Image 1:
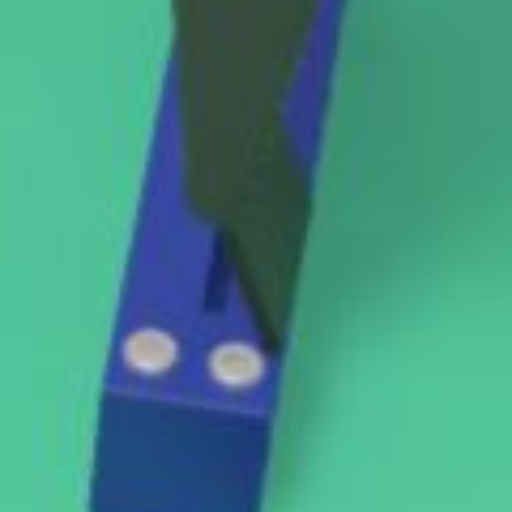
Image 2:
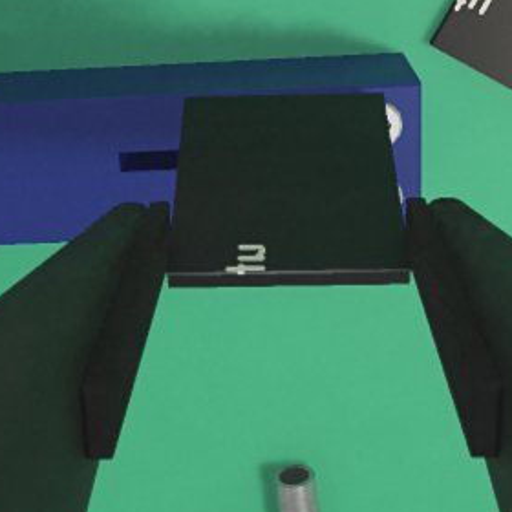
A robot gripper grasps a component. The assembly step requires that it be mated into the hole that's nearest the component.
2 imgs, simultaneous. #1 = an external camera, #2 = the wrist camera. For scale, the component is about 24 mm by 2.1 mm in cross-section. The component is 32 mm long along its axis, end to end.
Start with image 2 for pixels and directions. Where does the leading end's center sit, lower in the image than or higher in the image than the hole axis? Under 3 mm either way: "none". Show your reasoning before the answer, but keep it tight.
Leading end at [283, 100], hole at [213, 158]
Gap along the axis ≈ 4.0 mm
Pushed straight in, it lands at [283, 94]
Its miss has a component of 65.2 px up in the image
Scale that way ≈ 7.74 px/mm
Offset = 65.2 / 7.74 = 8.4 mm
Final answer: higher
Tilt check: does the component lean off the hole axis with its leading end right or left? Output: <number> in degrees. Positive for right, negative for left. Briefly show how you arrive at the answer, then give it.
Leading end at [283, 100]
30 mm back along its center line: [288, 266]
If it were straight, that would be at [284, 168]
The difference has a component of 5.7 px right
At about 10.26 px/mm, that's 5.7 / 10.26 = 0.6 mm
Its tail end leans asin(0.6 / 30) = 1° that way, so its leading end points left
Final answer: -1
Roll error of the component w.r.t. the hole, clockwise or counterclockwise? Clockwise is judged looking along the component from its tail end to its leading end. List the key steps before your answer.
Across its leading end, its midline runs from [185, 103] to [383, 98]
Matched to the hole, that would run from [185, 105] to [383, 96]
So it's rolled about 2° clockwise
Final answer: clockwise
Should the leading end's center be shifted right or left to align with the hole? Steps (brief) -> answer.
Leading end at [283, 100], hole at [213, 158]
Gap along the axis ≈ 4.0 mm
Pushed straight in, it lands at [283, 94]
Its miss has a component of 69.6 px right
Scale that way ≈ 7.92 px/mm
Offset = 69.6 / 7.92 = 8.8 mm
Final answer: left
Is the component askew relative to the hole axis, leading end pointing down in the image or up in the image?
up
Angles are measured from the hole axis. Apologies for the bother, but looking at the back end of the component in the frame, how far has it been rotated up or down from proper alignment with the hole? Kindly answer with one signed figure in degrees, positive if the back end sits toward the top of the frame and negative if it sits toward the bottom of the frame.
-21°
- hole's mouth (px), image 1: [227, 234]
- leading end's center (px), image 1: [290, 278]
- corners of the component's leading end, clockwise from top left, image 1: [297, 204], [315, 202], [283, 354], [264, 356]
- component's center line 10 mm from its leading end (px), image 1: [266, 214]
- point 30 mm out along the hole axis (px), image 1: [252, 41]
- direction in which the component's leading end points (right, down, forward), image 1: [0.32, 0.69, 0.65]
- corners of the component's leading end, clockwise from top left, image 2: [184, 95], [383, 91], [382, 105], [185, 110]
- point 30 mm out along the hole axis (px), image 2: [196, 236]
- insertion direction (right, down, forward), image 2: [0.04, -0.33, 0.94]
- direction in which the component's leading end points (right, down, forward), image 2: [0.02, -0.65, 0.76]
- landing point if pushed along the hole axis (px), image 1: [286, 303]
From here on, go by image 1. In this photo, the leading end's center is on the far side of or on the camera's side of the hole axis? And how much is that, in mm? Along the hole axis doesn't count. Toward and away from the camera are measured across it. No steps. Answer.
9.5 mm to the camera's side
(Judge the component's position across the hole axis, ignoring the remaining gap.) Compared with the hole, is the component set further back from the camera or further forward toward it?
Further forward
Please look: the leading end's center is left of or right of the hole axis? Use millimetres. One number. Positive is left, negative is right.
-7.6
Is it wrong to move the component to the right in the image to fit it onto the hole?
Yes
